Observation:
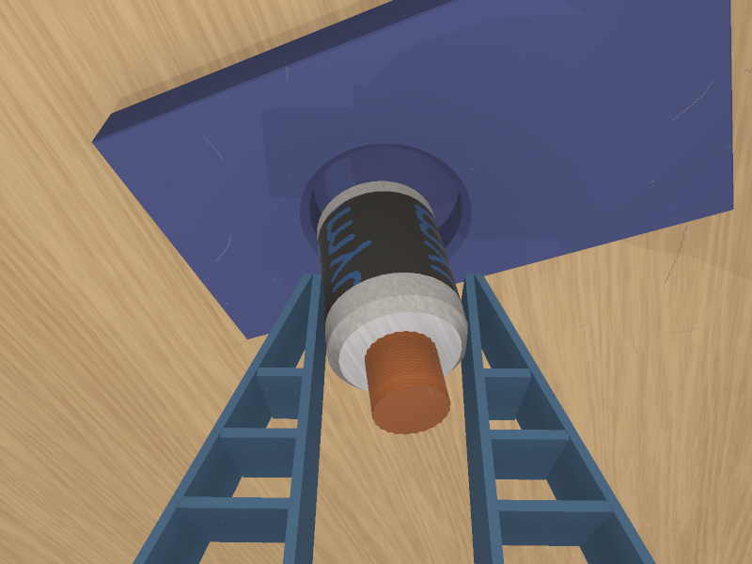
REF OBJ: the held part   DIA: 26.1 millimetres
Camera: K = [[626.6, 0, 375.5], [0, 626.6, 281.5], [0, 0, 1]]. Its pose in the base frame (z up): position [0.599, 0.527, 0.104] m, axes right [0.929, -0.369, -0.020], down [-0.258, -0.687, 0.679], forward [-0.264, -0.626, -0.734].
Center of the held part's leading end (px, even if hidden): (375, 225)
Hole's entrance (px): (385, 219)
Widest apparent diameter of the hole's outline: 154 px
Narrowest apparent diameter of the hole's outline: 124 px
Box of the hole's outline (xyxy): [308, 151, 462, 276]
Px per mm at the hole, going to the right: 4.4
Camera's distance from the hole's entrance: 14.5 cm
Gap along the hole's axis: 4 mm

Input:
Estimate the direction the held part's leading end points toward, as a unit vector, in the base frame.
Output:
[-0.13, 0.05, -0.99]

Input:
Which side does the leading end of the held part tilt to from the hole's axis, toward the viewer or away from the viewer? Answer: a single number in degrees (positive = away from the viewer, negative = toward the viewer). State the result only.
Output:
+0.4

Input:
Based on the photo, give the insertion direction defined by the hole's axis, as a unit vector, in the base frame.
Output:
[0.00, 0.00, -1.00]

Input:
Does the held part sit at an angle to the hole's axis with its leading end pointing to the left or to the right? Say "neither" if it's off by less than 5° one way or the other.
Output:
Left

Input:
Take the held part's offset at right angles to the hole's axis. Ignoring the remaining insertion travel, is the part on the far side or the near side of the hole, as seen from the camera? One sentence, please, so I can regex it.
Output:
It is on the near side.

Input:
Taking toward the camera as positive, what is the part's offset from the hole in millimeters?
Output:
1 mm
